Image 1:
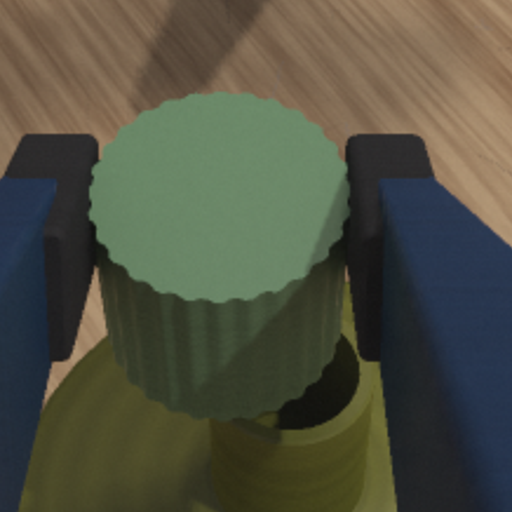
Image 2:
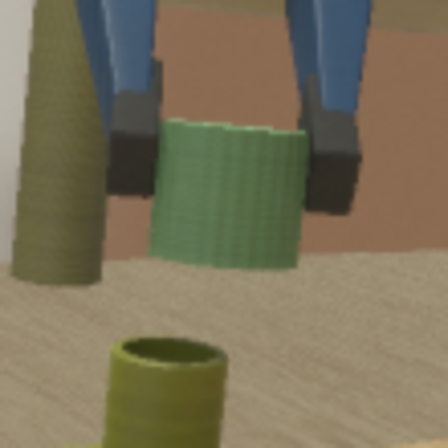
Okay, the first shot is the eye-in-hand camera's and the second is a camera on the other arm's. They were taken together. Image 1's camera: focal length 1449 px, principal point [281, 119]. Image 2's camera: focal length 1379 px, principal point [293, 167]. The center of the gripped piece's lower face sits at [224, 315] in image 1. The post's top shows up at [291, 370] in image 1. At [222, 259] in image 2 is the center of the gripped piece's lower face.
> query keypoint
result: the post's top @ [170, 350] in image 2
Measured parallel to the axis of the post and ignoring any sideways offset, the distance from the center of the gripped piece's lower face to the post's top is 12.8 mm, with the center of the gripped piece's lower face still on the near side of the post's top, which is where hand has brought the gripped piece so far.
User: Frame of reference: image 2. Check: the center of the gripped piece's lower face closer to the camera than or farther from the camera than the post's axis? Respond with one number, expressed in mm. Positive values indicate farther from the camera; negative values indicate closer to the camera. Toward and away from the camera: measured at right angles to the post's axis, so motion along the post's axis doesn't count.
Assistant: 3.2

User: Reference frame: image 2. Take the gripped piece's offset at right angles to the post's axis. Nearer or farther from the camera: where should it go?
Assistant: nearer

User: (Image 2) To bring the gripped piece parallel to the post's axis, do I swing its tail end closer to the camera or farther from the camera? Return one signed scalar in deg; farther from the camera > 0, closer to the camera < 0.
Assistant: -3.9

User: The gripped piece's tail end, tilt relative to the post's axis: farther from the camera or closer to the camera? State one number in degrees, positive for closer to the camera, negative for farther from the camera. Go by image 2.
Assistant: -3.9

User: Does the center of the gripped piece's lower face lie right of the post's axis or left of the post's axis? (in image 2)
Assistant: right

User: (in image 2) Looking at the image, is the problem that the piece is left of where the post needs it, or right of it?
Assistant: It's right of it.
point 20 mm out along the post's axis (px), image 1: [294, 241]
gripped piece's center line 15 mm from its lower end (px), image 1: [220, 217]
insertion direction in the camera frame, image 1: [-0.01, 0.69, 0.72]
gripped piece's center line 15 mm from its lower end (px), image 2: [232, 152]
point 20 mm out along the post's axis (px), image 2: [184, 208]
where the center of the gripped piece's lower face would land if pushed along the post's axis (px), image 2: [213, 348]
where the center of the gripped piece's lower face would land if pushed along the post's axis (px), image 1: [227, 394]
